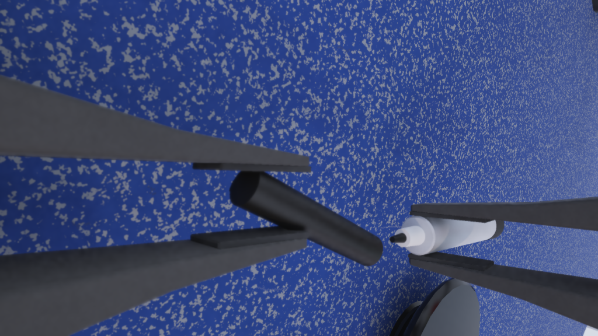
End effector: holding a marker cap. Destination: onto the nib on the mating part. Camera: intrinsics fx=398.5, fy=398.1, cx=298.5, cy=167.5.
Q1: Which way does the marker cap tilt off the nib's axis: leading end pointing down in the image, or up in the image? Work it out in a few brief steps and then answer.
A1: Leading end at (369, 250)
50 mm back along its center line: (254, 190)
If it were straight, that would be at (236, 275)
The difference has a component of 80.0 px up in the image
At about 4.35 px/mm, that's 80.0 / 4.35 = 18.4 mm
Its rear end leans asin(18.4 / 50) = 22° that way, so its leading end points down in the image
=> Down

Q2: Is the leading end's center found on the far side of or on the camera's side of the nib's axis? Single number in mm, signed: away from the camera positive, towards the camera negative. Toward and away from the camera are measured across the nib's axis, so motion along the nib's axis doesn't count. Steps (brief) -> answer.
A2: Leading end at (369, 250), nib at (392, 239)
Gap along the axis ≈ 12.1 mm
Pushed straight on, it lands at (391, 246)
Its miss has a component of 2.1 px away from the camera
Scale that way ≈ 2.5 px/mm
Offset = 2.1 / 2.5 = 0.8 mm
=> +0.8

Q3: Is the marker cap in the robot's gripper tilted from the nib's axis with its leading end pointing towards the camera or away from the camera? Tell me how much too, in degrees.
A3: 8° away
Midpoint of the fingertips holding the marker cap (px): (294, 200)
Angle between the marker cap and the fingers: 23°
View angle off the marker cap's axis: 36°
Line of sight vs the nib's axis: 35°
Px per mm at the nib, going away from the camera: 2.5
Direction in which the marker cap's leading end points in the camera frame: [0.65, 0.41, 0.64]
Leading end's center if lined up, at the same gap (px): (370, 243)
